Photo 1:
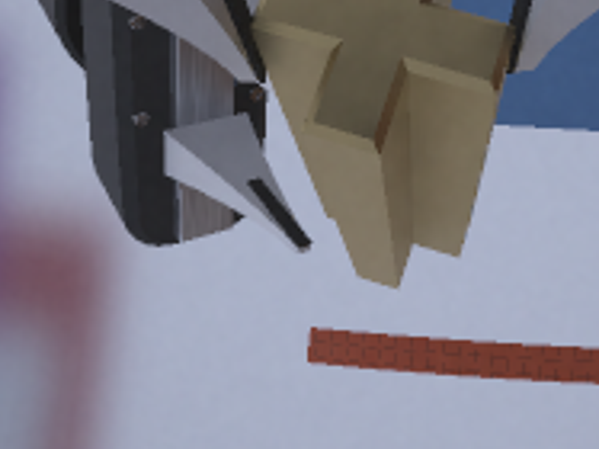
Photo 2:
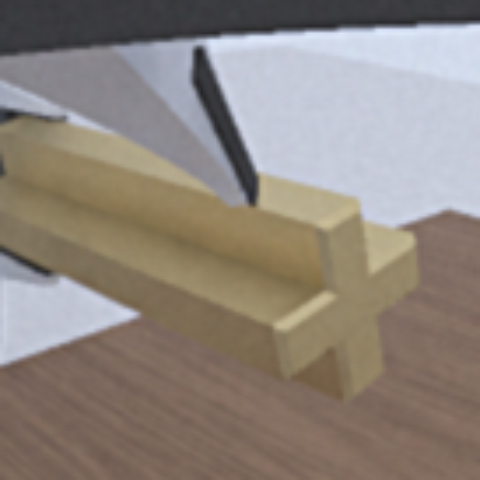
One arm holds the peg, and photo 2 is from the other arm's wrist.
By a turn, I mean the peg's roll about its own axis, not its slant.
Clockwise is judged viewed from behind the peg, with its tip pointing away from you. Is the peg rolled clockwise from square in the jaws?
yes
